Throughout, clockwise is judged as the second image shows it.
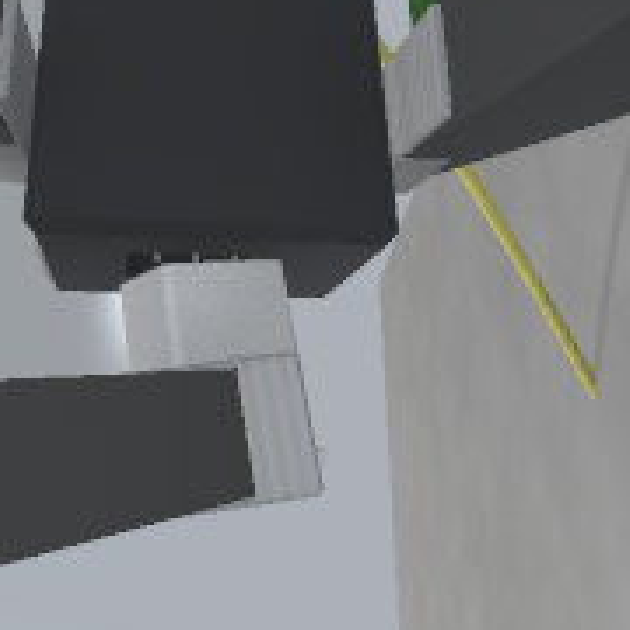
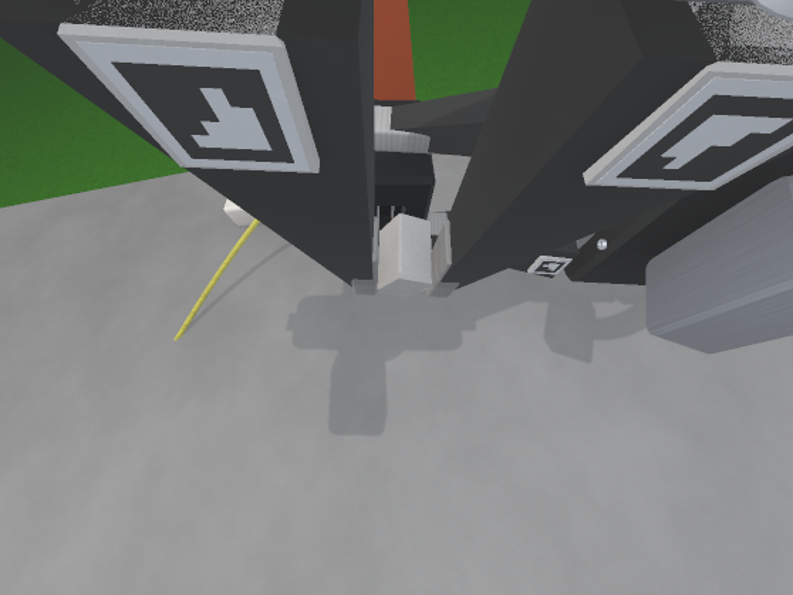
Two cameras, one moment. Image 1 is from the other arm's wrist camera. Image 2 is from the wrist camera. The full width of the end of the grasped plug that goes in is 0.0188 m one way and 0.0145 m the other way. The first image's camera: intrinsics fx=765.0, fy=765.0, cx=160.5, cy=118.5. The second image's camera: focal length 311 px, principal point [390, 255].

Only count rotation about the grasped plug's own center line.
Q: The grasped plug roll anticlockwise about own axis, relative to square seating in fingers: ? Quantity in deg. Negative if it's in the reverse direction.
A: -24
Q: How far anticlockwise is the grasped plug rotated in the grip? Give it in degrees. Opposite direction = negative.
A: -24
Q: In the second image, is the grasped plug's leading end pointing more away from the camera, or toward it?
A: away
